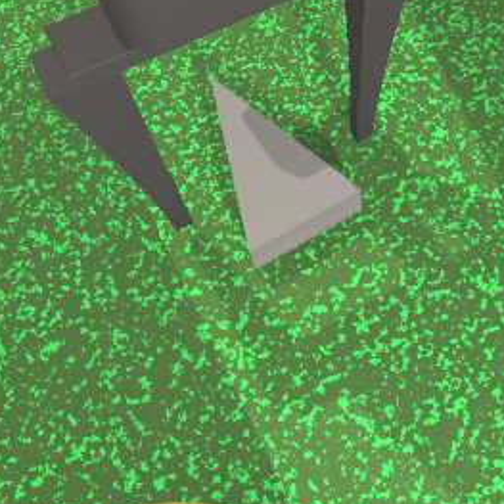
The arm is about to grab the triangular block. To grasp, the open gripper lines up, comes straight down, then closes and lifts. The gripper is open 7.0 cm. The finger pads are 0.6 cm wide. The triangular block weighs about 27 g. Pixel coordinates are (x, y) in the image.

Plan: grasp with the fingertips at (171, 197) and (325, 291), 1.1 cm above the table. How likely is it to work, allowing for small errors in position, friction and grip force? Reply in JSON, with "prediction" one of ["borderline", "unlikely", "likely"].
{"prediction": "borderline"}
